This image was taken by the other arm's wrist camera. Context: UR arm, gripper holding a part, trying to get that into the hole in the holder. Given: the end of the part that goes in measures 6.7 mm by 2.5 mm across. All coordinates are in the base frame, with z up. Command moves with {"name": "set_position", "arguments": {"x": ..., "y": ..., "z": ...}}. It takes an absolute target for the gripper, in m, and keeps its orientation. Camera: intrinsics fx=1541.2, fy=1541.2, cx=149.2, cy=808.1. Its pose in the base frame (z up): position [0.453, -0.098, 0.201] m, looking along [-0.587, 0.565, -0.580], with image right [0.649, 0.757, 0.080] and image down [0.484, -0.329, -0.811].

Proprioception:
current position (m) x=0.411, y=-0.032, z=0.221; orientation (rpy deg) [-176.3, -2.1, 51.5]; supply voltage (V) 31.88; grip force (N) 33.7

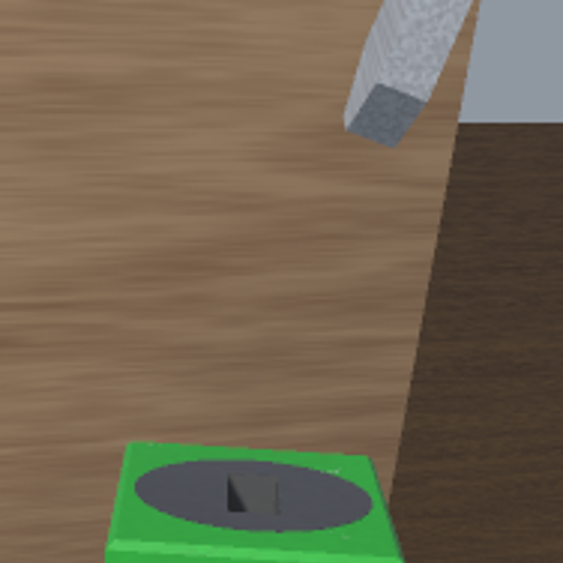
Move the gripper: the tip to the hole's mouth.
{"name": "set_position", "arguments": {"x": 0.410, "y": -0.036, "z": 0.203}}
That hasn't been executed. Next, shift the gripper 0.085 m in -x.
{"name": "set_position", "arguments": {"x": 0.326, "y": -0.032, "z": 0.221}}
